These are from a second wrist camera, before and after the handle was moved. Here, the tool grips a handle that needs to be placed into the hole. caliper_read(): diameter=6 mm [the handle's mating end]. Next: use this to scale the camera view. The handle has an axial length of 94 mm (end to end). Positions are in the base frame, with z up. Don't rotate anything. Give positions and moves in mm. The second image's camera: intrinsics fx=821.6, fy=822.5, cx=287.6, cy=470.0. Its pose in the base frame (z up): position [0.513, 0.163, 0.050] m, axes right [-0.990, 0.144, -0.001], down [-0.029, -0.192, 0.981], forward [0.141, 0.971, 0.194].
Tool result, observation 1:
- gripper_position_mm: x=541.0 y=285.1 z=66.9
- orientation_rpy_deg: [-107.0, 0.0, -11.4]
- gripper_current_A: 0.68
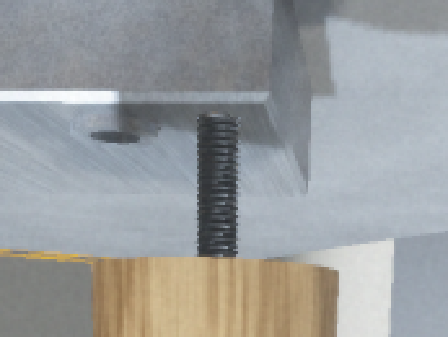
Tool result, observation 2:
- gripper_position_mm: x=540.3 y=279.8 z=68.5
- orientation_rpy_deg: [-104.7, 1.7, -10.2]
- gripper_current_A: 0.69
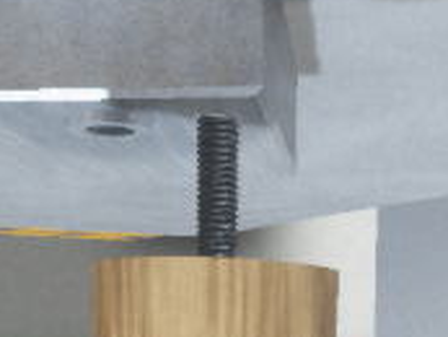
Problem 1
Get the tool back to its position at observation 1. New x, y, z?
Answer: x=541.0 y=285.1 z=66.9
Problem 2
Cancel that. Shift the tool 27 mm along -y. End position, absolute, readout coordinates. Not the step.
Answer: x=540.3 y=252.8 z=68.5
